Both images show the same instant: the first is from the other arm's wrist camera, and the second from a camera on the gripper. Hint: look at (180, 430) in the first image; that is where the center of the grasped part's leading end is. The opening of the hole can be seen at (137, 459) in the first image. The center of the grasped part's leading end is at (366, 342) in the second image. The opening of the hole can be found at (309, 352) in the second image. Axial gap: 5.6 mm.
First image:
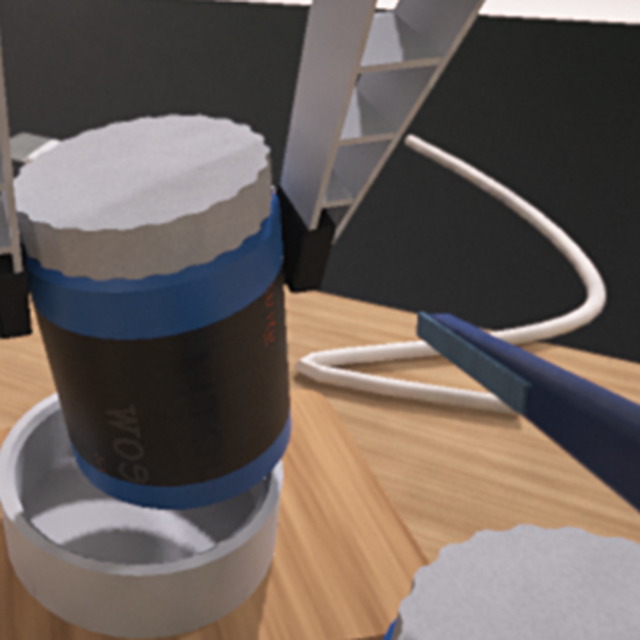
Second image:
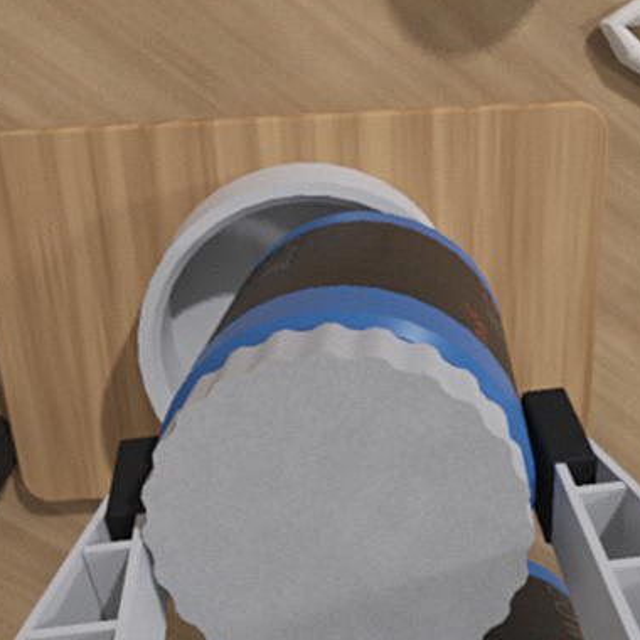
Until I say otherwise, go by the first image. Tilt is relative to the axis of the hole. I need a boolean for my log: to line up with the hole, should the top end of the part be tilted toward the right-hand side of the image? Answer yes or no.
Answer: yes

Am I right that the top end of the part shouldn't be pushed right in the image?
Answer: No

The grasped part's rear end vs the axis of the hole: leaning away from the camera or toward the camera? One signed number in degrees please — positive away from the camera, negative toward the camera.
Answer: -2

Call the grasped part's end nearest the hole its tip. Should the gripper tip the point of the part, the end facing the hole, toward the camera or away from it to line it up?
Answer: Toward the camera

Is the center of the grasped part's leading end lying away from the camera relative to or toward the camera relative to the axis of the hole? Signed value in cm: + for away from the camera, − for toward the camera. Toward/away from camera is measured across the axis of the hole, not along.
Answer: 0.6

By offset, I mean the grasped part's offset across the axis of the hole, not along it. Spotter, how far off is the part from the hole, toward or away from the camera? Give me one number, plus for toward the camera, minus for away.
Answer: -6 mm
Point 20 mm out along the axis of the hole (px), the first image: (135, 406)
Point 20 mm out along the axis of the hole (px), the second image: (311, 383)
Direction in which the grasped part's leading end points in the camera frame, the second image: [0.08, -0.39, 0.92]
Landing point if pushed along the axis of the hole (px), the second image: (364, 334)
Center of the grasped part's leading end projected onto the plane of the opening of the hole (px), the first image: (179, 444)

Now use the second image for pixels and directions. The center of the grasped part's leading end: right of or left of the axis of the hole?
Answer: Right

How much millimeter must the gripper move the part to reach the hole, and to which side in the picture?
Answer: 14 mm to the left
